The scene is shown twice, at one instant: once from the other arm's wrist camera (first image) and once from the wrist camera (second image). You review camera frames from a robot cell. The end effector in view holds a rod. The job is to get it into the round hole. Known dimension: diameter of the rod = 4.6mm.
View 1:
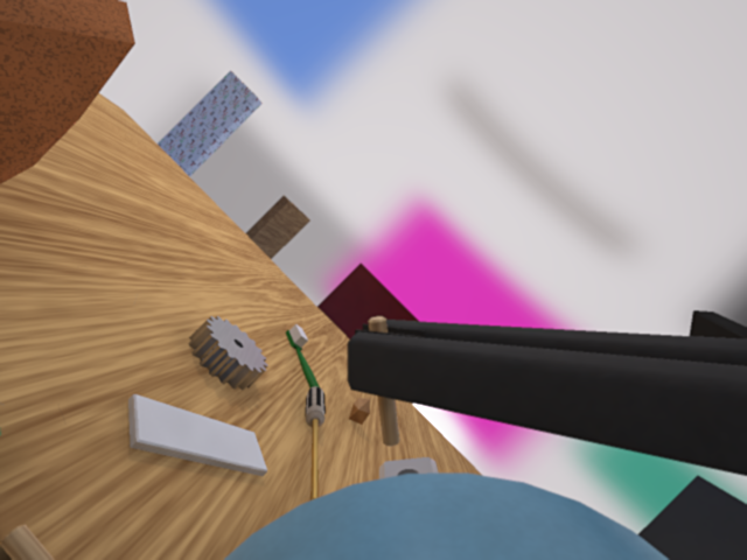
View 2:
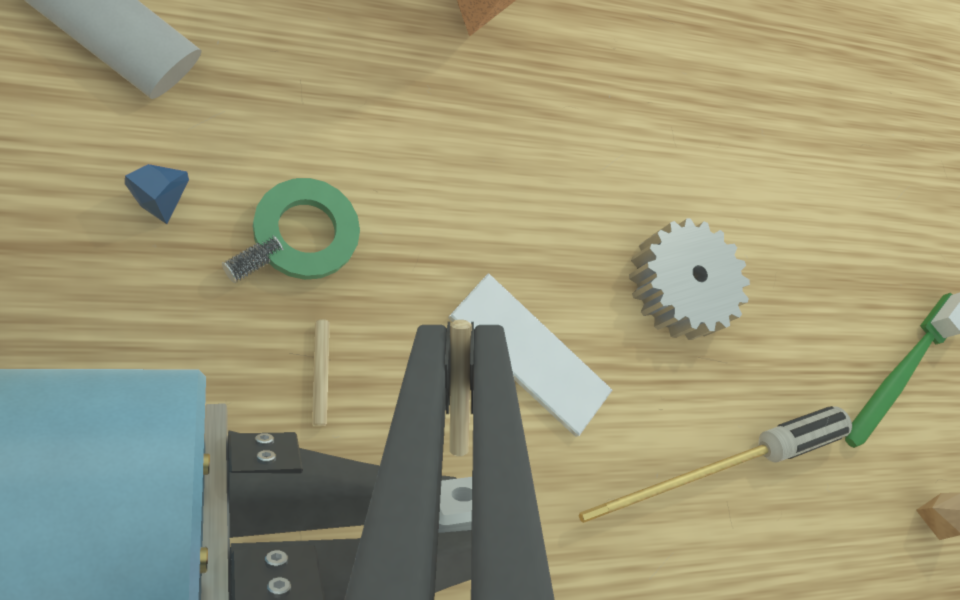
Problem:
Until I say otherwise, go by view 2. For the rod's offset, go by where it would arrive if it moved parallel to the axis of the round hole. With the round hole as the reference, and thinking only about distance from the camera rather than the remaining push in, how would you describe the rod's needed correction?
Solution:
Closer to the camera

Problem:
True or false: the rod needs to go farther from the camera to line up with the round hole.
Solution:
False

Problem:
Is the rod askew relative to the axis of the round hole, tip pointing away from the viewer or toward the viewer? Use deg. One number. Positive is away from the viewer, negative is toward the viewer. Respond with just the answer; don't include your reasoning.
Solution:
1

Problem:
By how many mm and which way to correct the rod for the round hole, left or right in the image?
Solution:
2 mm right

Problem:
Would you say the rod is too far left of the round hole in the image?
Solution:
Yes
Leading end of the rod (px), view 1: [391, 442]
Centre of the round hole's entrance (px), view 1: [408, 475]
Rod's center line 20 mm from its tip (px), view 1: [383, 371]
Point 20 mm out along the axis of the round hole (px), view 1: [399, 403]
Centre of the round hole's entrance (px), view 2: [463, 494]
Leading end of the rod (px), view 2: [459, 452]
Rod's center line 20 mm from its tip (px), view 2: [460, 379]
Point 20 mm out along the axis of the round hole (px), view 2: [467, 422]
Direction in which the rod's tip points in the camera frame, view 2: [-0.02, 0.92, 0.39]
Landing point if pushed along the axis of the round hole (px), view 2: [457, 486]
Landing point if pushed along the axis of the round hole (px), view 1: [395, 477]

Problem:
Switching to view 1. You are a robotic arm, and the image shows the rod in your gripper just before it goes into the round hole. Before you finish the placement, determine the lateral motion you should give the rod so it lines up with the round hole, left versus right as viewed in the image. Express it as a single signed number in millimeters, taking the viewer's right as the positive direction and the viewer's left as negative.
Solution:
+3 mm

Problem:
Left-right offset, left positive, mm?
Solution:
3 mm

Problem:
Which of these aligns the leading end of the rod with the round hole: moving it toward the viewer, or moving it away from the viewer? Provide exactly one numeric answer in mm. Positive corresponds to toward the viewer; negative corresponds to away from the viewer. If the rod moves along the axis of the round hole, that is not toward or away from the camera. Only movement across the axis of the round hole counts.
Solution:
-1
